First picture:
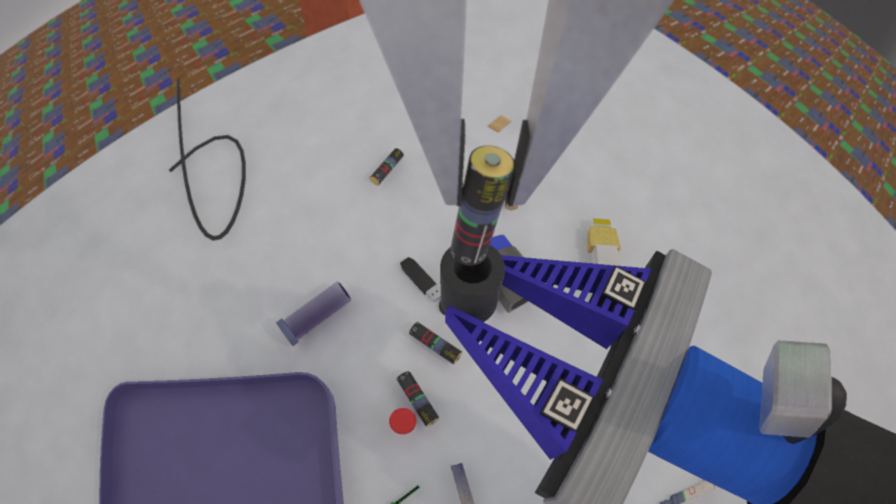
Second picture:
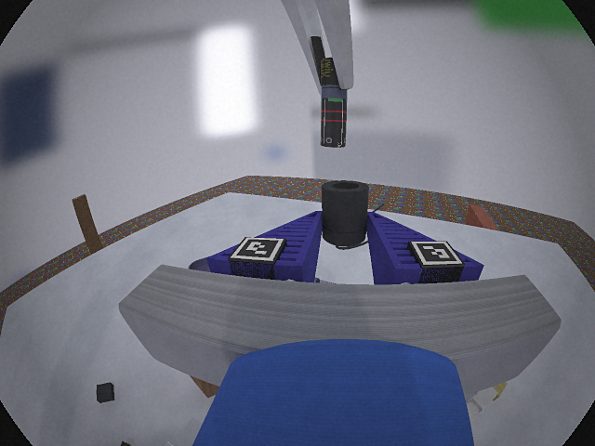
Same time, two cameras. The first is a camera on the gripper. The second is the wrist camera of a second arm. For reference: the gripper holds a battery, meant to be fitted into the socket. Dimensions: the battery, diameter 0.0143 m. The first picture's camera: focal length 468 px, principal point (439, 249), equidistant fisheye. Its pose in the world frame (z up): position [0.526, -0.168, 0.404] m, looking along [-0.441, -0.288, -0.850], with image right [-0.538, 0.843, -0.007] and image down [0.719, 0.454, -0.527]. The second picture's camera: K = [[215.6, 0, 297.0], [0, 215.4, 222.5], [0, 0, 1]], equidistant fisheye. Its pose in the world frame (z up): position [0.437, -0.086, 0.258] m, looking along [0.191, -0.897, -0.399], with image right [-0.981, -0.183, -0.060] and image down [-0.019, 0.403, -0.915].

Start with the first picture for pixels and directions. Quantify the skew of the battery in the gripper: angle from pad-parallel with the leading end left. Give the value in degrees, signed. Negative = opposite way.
6
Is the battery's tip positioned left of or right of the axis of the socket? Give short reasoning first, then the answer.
Leading end at (468, 249), socket at (472, 266)
Gap along the axis ≈ 23.5 mm
Pushed straight in, it lands at (466, 278)
Its miss has a component of 5.1 px left
Scale that way ≈ 2.31 px/mm
Offset = 5.1 / 2.31 = 2.2 mm
Final answer: left
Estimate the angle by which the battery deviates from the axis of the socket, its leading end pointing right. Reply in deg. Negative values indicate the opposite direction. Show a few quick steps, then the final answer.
Leading end at (468, 249)
50 mm back along its center line: (492, 161)
If it were straight, that would be at (475, 161)
The difference has a component of 16.8 px right
At about 3.33 px/mm, that's 16.8 / 3.33 = 5.0 mm
Its rear end leans asin(5.0 / 50) = 6° that way, so its leading end points left
Final answer: -6
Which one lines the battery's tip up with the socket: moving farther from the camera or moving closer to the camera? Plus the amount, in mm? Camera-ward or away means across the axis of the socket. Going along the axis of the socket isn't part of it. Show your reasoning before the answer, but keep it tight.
The first picture: leading end at (468, 249), socket at (472, 266)
The second picture: leading end at (332, 145), socket at (345, 185)
Let g be the gap along the axis, d the offset away from the first picture's camera, and s the offset to the right in the first picture
s ≈ -2.2 mm
In the first picture it looks 6.2 mm out along the axis: 0.5 g + 0.87 d + 0.01 s = 6.2
In the second picture it looks 22.6 mm out along the axis: 0.97 g + 0.11 d - 0.21 s = 22.6
Solving: g = 23.5 mm, d = -6.4 mm
Final answer: farther, 6.4 mm
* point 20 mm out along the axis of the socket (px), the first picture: (475, 241)
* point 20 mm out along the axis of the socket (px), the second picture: (344, 151)
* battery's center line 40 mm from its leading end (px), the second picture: (334, 76)
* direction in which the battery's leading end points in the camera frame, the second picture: [0.01, 0.88, 0.48]
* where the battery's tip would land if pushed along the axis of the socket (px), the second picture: (333, 185)
